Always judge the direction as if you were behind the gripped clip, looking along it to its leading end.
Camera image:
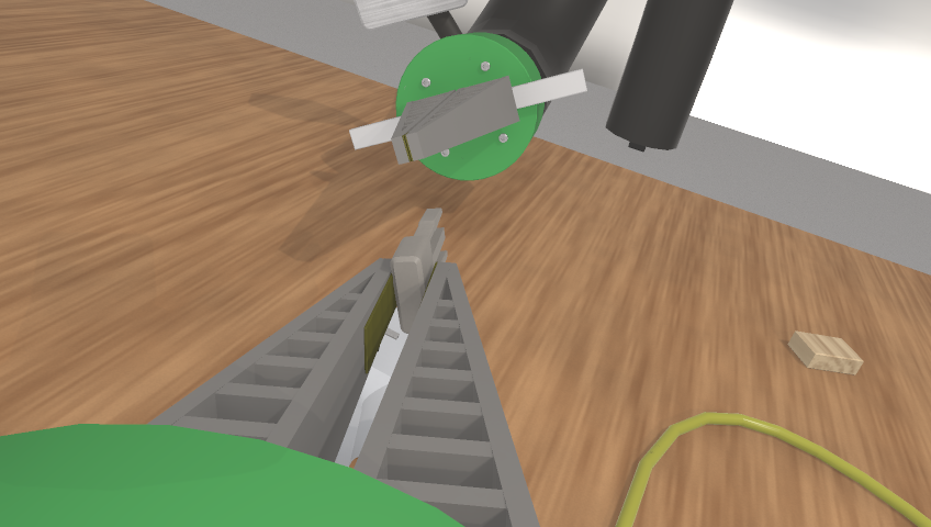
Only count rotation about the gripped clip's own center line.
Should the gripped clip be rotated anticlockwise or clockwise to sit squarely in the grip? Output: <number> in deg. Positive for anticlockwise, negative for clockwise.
-8
